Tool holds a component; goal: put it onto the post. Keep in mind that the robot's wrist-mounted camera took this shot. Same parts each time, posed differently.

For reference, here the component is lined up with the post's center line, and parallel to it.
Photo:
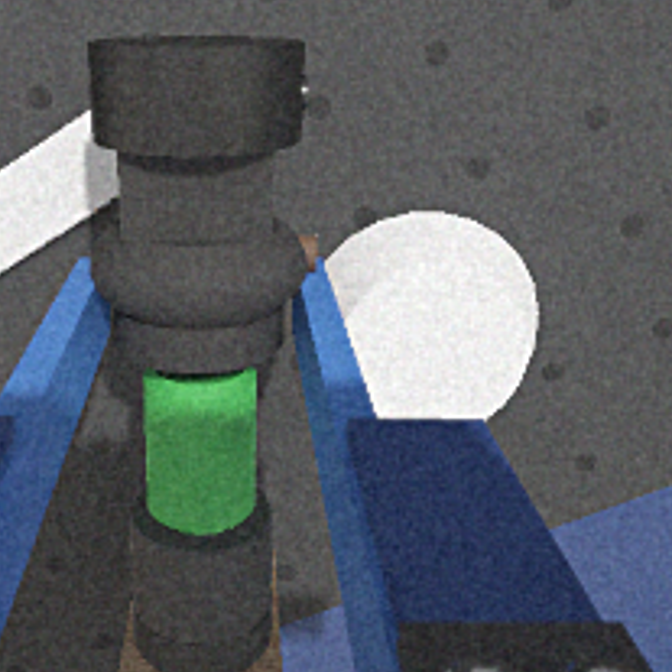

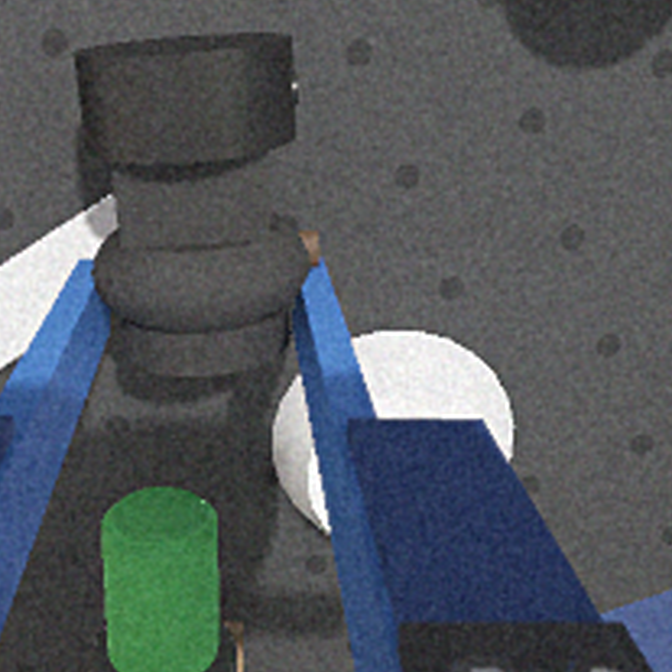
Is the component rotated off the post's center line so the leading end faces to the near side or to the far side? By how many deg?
far side, 1.3°
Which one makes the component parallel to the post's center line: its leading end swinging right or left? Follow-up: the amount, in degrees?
left, 4.0°
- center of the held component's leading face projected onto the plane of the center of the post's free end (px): [208, 475]
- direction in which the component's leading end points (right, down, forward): [0.07, 0.94, 0.34]

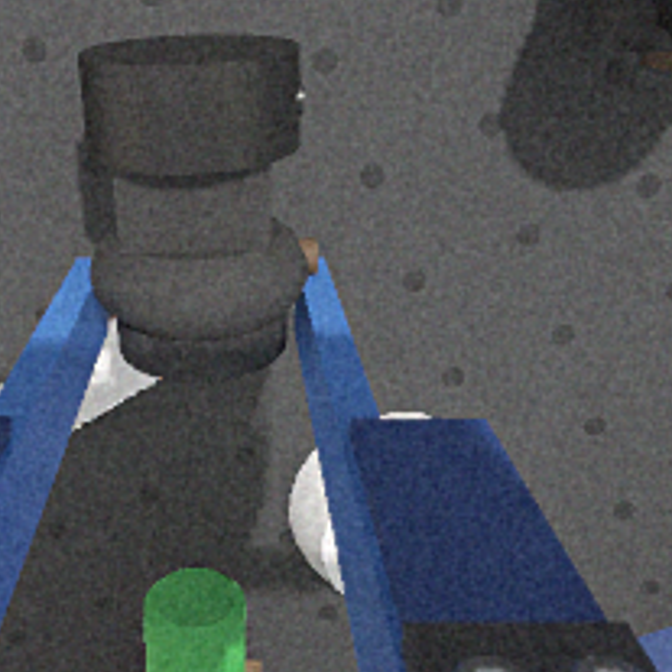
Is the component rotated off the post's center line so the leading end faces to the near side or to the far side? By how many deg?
far side, 1.7°
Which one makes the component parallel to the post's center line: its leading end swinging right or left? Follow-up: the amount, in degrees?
left, 1.9°
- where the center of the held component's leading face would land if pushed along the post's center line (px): [205, 586]
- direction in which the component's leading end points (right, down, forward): [0.03, 0.92, 0.39]

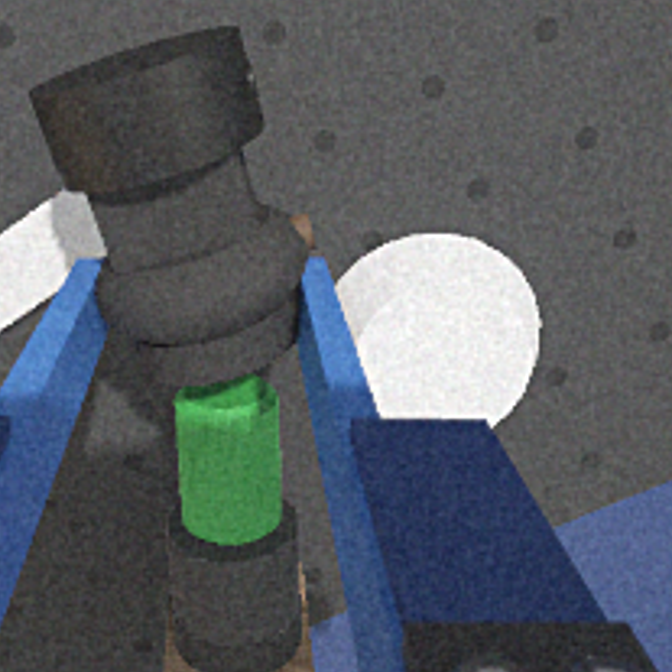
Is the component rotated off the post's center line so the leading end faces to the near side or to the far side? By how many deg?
far side, 3.8°
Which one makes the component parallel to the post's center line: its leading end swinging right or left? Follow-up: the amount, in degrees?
left, 13.5°
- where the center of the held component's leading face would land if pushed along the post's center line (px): [227, 412]
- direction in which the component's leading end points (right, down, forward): [0.28, 0.89, 0.37]

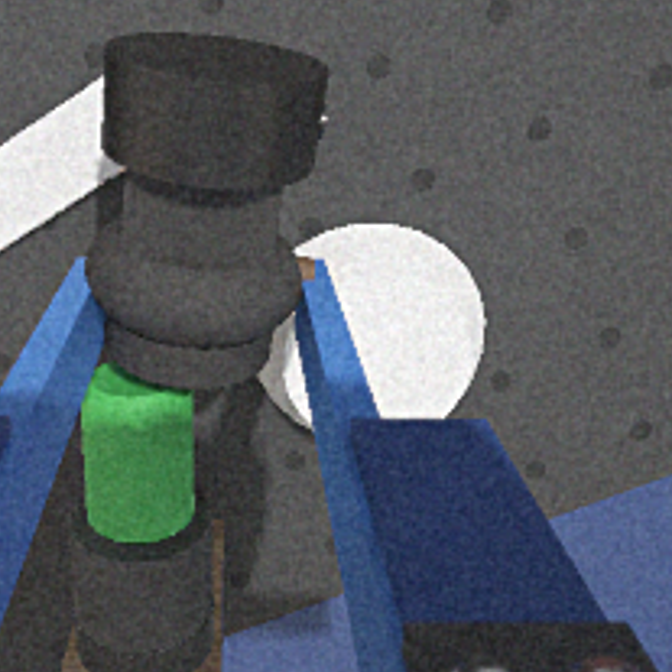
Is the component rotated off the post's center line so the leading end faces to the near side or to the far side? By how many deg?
far side, 7.7°
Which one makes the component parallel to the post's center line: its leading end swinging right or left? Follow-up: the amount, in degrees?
right, 5.8°
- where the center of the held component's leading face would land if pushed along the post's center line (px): [187, 375]
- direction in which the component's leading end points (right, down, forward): [-0.11, 0.89, 0.43]

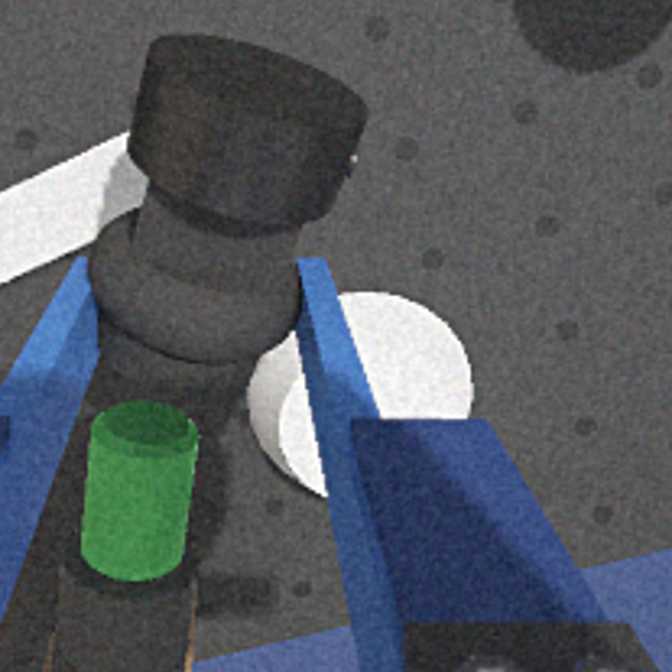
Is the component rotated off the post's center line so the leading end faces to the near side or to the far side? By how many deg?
far side, 12.3°
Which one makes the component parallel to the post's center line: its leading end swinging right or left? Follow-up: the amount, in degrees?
right, 8.5°
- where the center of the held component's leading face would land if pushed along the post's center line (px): [165, 430]
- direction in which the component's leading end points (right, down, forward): [-0.28, 0.82, 0.50]

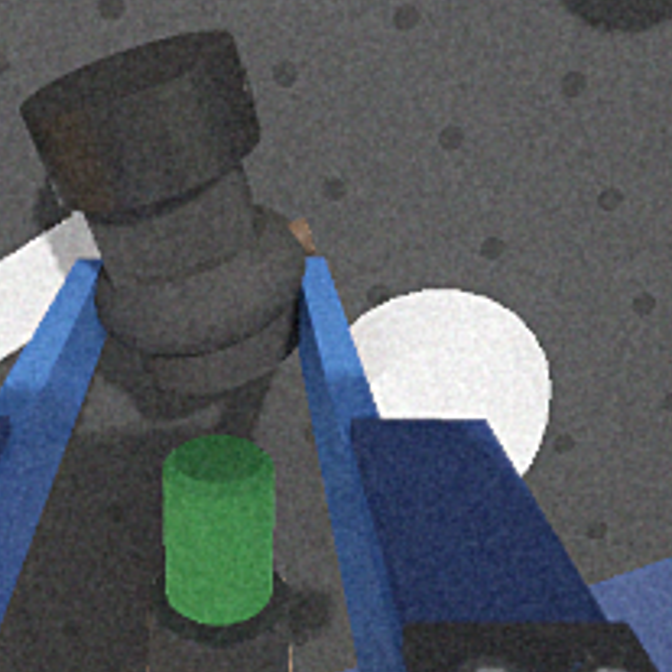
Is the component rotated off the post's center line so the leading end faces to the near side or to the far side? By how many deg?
far side, 8.8°
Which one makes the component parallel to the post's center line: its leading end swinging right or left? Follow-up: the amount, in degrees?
left, 17.2°
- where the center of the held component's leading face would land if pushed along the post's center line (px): [224, 443]
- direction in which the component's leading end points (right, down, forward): [0.30, 0.85, 0.44]
